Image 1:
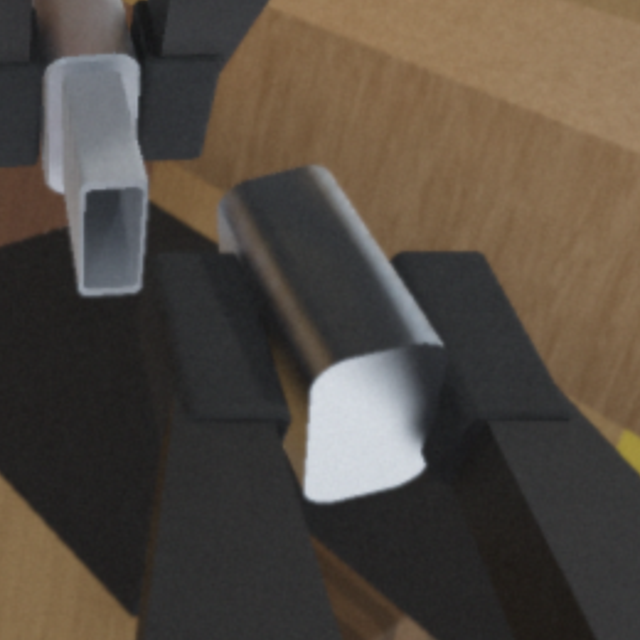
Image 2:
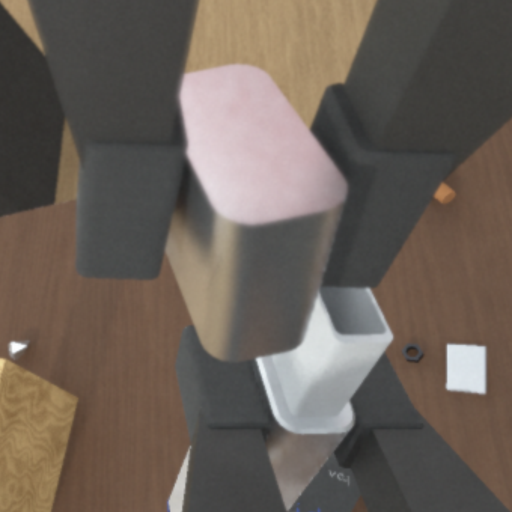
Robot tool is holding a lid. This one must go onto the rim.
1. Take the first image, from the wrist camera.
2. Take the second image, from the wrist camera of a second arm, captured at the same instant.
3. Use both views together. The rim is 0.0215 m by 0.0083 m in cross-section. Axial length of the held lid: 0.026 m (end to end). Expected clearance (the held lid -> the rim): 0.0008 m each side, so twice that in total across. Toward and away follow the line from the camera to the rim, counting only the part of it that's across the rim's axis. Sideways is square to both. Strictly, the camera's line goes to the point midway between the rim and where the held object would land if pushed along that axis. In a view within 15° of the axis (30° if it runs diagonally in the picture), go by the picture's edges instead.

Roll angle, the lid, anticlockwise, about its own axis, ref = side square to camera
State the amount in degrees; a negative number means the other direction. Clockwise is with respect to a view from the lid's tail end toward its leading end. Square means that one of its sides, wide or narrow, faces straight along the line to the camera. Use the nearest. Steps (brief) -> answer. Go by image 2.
Across its leading end, its midline runs from (179, 287) to (274, 267)
Square to the camera, that would run from (177, 271) to (278, 284)
So it's rolled about 25° anticlockwise
So: +25
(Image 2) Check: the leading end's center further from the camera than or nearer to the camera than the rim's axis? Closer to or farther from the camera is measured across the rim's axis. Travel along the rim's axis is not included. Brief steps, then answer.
Image 2: leading end at (226, 277), rim at (339, 282)
Image 1: leading end at (272, 247), rim at (112, 240)
Let g be the gap along the axis, d the offset away from image 2's camera, and s the offset to the right in image 2
s ≈ -14.3 mm
In image 2 it looks -6.2 mm out along the axis: 0.71 g + 0.7 d + 0.07 s = -6.2
In image 1 it looks 19.1 mm across the axis (right is positive): -0.68 d - 0.74 s = 19.1
Solving: g = 5.0 mm, d = -12.5 mm
So: nearer
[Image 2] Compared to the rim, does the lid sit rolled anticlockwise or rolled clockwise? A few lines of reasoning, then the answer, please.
Across its leading end, its midline runs from (179, 287) to (274, 267)
Matched to the rim, that would run from (177, 283) to (276, 271)
So it's rolled about 6° anticlockwise
So: anticlockwise
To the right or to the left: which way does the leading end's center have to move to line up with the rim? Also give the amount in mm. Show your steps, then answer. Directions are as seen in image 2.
Leading end at (226, 277), rim at (339, 282)
Gap along the axis ≈ 5.2 mm
Pushed straight on, it lands at (219, 299)
Its miss has a component of 102.4 px to the left
Scale that way ≈ 7.18 px/mm
Offset = 102.4 / 7.18 = 14.3 mm
So: 14.3 mm right
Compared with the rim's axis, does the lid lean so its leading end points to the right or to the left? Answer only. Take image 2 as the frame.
right
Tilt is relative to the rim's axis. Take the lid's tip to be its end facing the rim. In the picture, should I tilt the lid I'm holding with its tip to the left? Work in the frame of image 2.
Yes
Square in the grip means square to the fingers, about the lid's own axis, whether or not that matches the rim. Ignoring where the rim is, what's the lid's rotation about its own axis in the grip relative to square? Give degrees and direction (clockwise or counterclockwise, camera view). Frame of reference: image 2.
11° counterclockwise
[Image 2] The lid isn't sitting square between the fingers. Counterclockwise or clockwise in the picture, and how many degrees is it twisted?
Counterclockwise, 11°
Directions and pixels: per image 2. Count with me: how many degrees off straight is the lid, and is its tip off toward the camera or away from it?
4 degrees, away from the camera.
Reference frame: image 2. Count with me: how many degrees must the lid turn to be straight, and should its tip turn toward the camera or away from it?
4 degrees, toward the camera.
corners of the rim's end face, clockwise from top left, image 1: (80, 183), (148, 178), (140, 292), (79, 296)
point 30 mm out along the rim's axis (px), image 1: (151, 445)
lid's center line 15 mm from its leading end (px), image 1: (326, 344)
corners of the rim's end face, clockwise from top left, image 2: (289, 230), (340, 229), (396, 341), (337, 343)
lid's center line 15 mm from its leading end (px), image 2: (235, 202)
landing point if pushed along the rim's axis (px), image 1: (262, 217)
